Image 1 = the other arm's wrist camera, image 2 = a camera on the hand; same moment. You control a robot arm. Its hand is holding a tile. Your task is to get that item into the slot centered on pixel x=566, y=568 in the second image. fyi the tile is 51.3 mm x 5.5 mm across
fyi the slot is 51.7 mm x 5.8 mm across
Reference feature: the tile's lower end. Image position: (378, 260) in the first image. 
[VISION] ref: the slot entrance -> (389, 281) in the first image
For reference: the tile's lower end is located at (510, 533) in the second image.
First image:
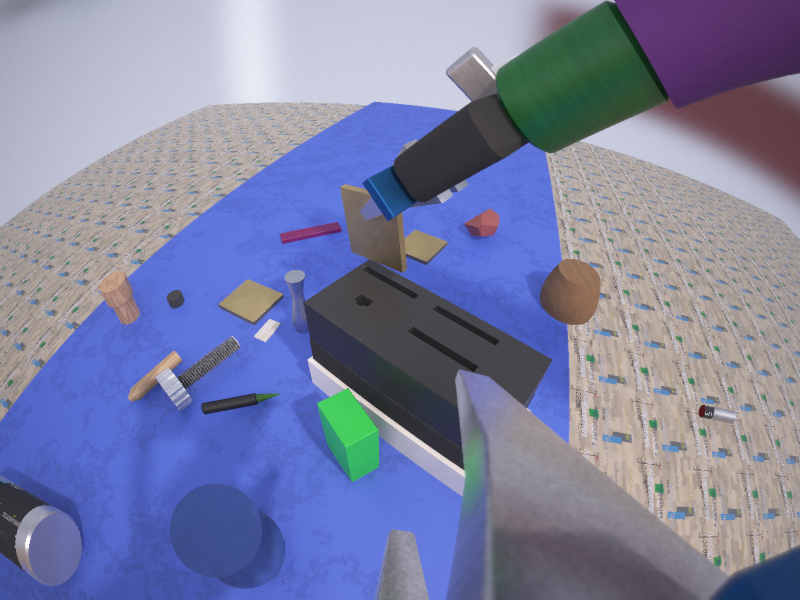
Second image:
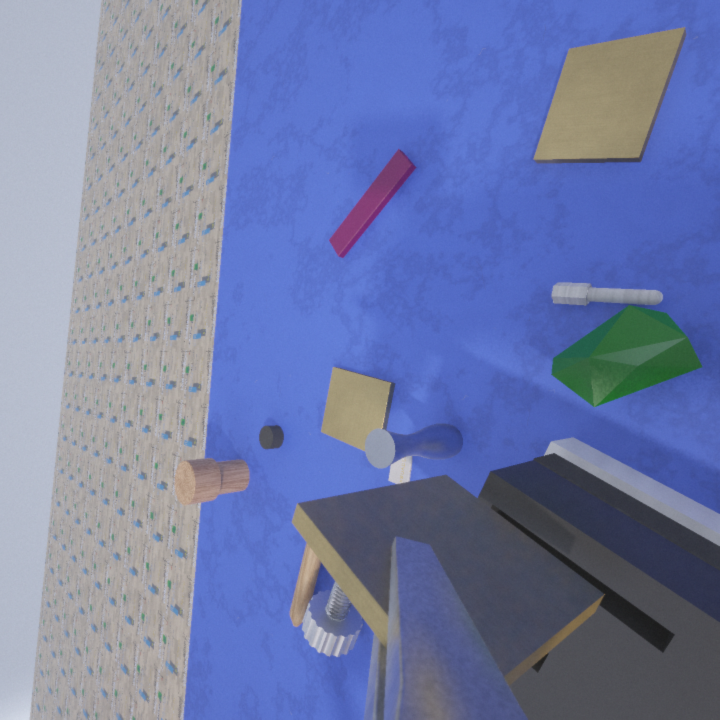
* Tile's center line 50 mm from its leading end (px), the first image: (370, 201)
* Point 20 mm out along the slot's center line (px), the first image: (390, 260)
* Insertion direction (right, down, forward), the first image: [-0.04, 0.73, 0.68]
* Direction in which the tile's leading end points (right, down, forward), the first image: [0.08, 0.74, 0.67]
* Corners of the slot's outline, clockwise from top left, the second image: (492, 504), (675, 634), (663, 653), (485, 519)
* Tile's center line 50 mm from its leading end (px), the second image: (385, 583)
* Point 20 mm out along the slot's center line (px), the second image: (542, 591)
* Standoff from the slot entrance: 10.9 mm
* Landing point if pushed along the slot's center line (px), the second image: (524, 525)
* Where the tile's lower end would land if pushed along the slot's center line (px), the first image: (378, 271)
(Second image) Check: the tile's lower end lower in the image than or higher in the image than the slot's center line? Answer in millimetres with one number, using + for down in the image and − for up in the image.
-9.9
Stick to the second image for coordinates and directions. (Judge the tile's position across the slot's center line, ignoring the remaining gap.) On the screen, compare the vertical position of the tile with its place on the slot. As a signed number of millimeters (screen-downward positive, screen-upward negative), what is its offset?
-9.9 mm
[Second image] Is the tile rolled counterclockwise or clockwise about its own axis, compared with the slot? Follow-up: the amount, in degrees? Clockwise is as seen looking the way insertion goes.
Counterclockwise, 1°
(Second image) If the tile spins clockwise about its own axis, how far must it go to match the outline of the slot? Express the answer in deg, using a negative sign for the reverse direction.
1
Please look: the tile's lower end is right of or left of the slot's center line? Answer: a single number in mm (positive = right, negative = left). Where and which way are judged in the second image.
-11.5
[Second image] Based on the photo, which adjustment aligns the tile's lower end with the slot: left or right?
Right
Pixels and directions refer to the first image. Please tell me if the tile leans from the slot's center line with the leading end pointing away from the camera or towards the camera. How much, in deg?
Towards, 1°
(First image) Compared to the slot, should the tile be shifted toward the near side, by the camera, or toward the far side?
Toward the near side, 12.2 mm.
